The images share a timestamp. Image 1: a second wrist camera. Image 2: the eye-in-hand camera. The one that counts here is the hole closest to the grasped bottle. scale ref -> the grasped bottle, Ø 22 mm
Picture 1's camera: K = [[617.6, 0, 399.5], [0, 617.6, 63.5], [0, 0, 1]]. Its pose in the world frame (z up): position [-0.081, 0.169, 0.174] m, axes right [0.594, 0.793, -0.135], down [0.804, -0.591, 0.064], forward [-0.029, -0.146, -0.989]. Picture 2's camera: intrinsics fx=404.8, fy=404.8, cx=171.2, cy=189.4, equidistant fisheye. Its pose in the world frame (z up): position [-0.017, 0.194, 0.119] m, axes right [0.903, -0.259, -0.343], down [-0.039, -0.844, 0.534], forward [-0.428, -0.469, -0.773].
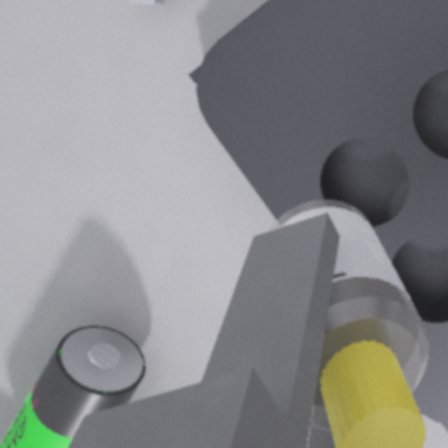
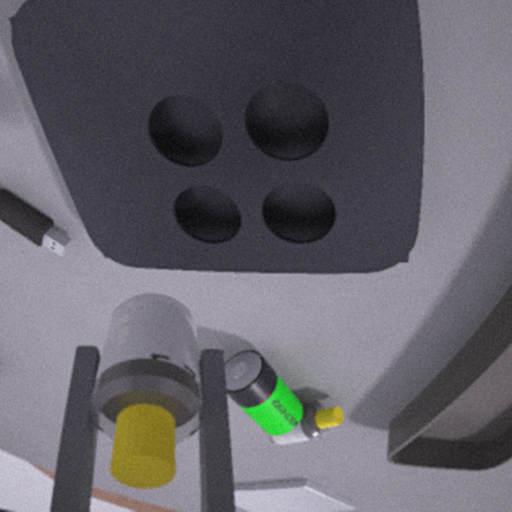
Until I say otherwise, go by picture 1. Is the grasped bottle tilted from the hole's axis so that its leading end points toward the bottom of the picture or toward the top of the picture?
up
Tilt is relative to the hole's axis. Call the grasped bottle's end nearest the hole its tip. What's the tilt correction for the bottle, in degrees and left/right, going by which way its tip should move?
25° right
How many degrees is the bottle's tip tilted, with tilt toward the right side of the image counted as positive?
-25°
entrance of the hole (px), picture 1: x=364, y=183
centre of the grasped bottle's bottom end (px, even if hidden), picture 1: x=316, y=248
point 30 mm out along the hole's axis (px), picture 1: x=337, y=217
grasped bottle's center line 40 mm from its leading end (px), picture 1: x=371, y=408
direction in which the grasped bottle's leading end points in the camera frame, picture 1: [-0.30, -0.24, 0.92]
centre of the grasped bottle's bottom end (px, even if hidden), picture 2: x=152, y=325
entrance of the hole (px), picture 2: x=206, y=216
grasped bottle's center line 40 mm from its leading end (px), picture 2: x=144, y=447
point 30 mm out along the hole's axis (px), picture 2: x=177, y=276
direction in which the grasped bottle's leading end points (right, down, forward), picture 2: [0.00, -0.26, 0.96]
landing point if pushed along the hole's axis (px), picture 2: x=206, y=215
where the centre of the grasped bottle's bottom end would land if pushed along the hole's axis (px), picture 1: x=365, y=182
